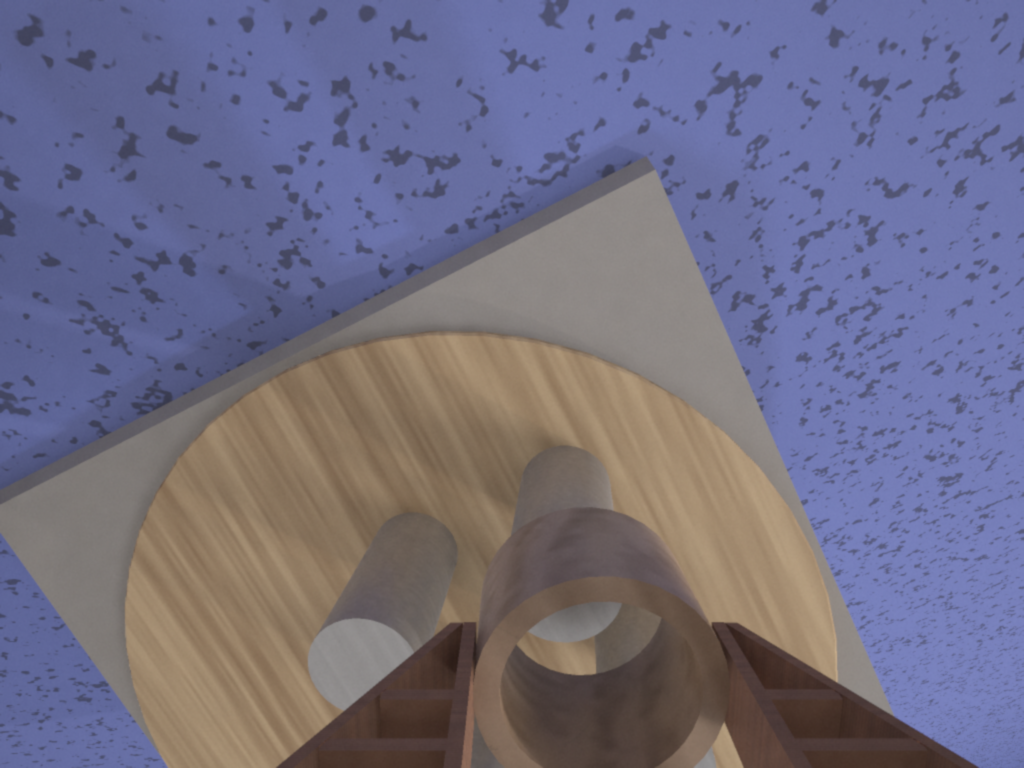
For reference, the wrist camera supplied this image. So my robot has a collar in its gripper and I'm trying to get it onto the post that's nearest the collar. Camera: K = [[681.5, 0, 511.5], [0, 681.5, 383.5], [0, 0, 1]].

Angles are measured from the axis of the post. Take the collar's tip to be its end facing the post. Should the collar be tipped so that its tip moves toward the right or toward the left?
Its tip should move toward the right.
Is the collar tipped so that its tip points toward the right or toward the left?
Its tip points toward the left.
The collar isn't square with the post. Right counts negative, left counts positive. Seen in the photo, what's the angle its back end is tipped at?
-5.0°
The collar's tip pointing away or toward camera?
away
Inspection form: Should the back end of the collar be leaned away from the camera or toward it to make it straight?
The back end should be leaned 3.3° away from the camera.
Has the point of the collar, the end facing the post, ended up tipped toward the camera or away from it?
Away from it
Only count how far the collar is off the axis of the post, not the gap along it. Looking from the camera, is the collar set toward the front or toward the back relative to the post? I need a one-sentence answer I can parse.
It is set toward the front.
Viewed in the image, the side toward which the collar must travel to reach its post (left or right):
Left
